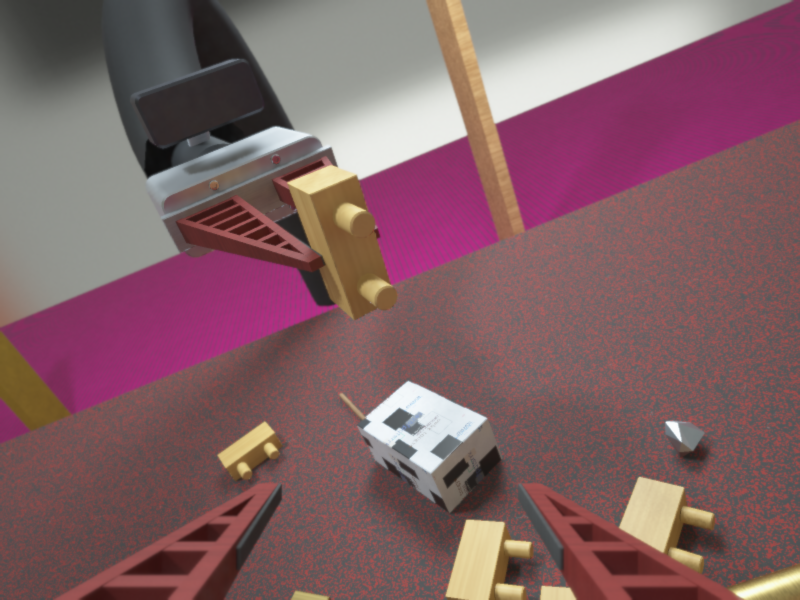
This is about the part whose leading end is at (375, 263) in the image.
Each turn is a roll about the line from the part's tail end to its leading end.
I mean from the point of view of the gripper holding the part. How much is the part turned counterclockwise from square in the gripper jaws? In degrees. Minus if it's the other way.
1
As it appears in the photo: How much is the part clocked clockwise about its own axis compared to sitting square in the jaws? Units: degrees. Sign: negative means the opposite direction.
1
